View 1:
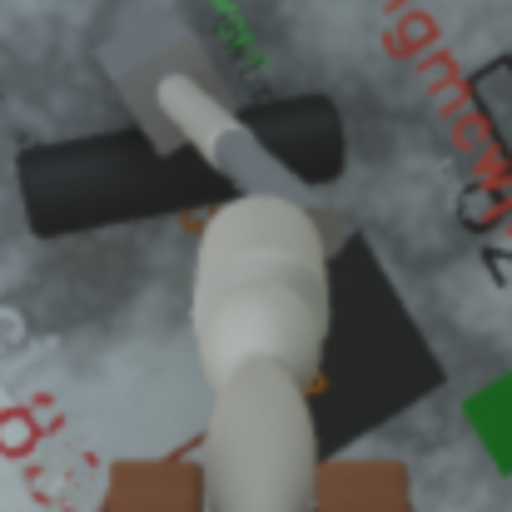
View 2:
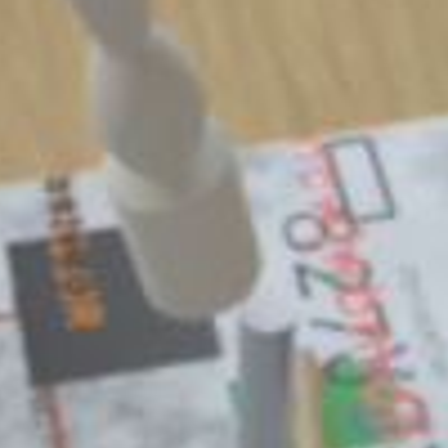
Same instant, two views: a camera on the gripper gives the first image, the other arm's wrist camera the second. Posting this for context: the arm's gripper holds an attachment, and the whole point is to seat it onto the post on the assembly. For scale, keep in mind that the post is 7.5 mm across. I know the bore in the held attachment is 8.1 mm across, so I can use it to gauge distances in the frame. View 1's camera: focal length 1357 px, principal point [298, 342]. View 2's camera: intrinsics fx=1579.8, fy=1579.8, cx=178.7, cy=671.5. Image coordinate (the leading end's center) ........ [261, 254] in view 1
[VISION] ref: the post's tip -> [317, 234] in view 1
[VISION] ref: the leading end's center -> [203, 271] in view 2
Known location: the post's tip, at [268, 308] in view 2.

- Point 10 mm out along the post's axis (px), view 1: [336, 252]
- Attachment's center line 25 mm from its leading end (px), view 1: [260, 333]
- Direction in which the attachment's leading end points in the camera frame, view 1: [-0.02, -0.40, 0.92]
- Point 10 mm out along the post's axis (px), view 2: [270, 252]
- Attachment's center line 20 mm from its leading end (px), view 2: [164, 156]
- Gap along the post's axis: 5 mm
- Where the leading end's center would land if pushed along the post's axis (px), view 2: [204, 297]
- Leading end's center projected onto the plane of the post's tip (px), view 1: [254, 245]
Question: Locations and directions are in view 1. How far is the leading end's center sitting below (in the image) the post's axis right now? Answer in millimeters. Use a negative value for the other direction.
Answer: 1
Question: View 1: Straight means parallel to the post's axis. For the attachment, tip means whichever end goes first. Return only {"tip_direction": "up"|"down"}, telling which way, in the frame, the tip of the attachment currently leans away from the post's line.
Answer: {"tip_direction": "up"}
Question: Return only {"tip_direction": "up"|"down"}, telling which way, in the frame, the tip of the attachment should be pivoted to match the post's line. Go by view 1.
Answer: {"tip_direction": "down"}
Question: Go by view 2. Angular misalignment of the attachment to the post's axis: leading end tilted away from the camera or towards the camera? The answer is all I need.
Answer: Away
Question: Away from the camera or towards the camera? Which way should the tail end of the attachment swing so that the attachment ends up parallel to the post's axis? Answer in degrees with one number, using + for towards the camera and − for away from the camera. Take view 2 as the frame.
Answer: -2
